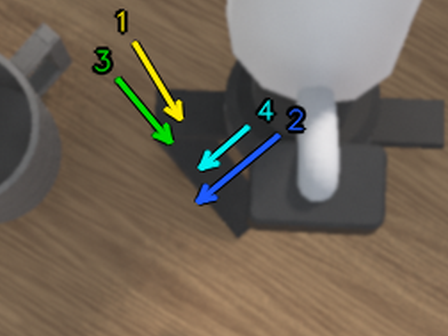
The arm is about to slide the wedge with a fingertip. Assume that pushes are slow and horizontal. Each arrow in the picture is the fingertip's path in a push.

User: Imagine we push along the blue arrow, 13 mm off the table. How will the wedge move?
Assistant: It slides, and turns clockwise by about 50° (seen from above).
